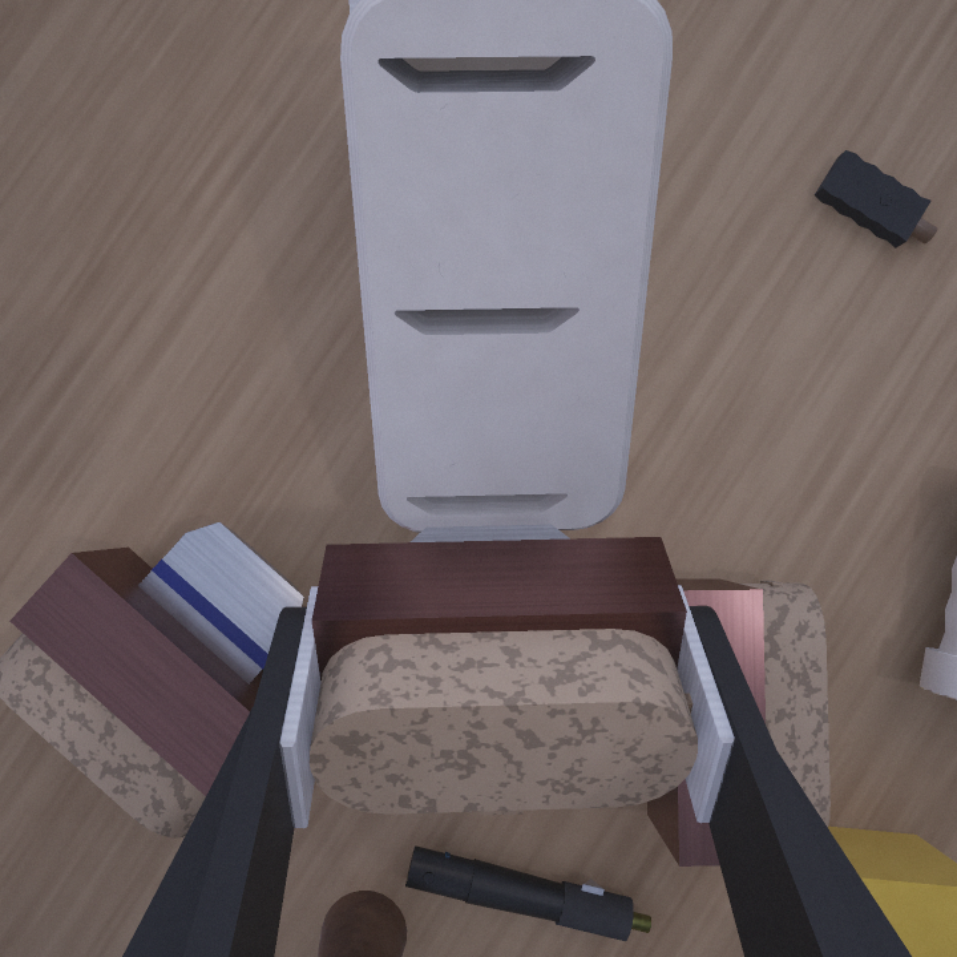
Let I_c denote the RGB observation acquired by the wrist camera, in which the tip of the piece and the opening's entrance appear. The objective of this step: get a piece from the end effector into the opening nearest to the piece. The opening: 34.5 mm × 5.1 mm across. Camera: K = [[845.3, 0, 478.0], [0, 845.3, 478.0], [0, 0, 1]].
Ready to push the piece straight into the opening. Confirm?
Yes. It's lined up and straight, so push it straight in.
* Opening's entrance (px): (487,505)
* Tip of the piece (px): (489,532)
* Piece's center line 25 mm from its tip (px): (494,615)
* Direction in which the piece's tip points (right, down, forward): [-0.03, -0.55, 0.83]
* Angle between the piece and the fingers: 0°
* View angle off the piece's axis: 37°
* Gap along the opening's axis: 9.7 mm
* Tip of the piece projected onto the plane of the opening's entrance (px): (487,505)
